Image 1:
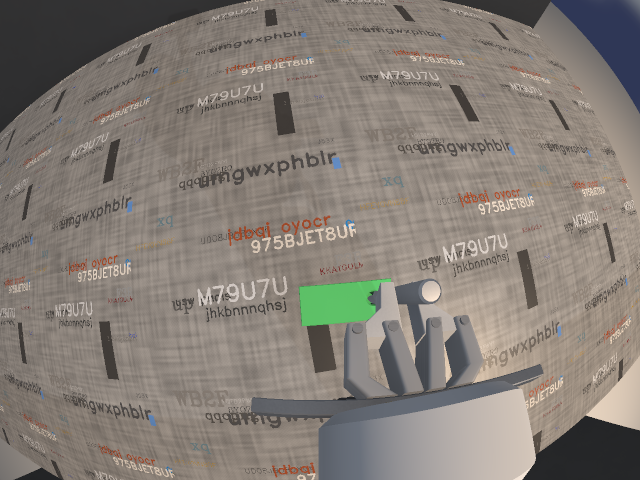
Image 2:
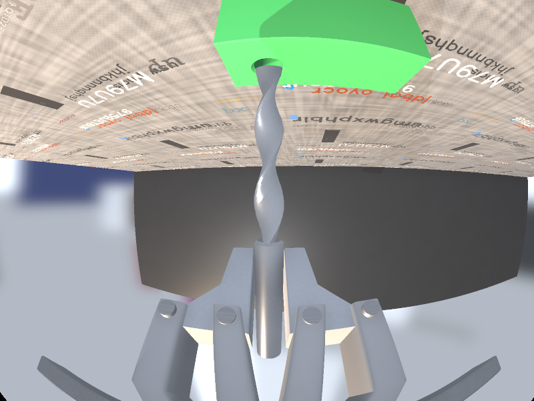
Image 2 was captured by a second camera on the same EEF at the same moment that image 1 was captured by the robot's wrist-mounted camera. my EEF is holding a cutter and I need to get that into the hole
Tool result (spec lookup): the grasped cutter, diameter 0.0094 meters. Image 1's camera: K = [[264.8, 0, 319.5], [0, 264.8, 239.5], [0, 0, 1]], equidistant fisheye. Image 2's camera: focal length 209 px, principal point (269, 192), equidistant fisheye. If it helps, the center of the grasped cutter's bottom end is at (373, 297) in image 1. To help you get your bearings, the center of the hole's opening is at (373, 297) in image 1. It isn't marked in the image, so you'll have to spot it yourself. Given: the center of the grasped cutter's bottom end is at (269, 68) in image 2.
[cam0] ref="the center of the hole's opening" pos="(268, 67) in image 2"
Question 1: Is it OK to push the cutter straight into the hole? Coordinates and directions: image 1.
Yes. It's lined up and straight, so guide it straight in.
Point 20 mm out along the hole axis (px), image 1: (379, 297)
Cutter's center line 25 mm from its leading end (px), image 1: (381, 296)
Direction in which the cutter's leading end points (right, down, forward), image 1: [0.00, 0.23, 0.97]
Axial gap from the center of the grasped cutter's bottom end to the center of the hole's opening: 0.2 mm
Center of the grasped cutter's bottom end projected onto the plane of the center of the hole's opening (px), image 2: (269, 68)
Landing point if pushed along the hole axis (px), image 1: (373, 297)
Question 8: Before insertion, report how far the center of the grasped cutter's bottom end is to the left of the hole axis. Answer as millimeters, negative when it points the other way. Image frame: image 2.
-0.2
